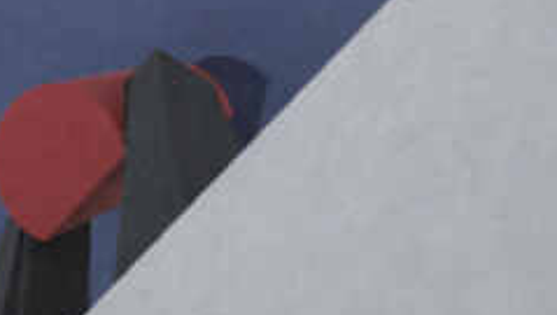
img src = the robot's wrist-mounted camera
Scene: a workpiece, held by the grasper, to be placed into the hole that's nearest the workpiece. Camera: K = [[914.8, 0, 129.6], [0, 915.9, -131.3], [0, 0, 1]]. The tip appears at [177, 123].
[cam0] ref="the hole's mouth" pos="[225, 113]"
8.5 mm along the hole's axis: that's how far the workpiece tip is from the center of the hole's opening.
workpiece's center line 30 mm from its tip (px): [77, 156]
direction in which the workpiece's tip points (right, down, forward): [0.44, 0.12, 0.89]
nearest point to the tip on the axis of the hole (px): [211, 132]
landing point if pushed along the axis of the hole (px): [193, 104]
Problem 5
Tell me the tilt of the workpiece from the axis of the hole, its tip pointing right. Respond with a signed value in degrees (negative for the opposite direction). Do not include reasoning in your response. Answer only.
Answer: 6
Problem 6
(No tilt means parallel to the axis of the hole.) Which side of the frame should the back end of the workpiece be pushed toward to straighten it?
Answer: Right
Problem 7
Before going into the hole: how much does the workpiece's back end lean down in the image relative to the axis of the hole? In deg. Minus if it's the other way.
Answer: -11
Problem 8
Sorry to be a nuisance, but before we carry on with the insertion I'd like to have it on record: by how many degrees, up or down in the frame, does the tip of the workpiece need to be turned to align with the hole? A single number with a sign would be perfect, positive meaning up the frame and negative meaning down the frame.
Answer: +11°
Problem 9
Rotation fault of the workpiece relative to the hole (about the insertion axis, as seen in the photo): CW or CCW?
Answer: CW
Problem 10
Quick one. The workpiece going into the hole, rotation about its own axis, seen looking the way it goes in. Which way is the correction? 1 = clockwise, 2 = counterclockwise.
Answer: 2
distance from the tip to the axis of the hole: 5 mm
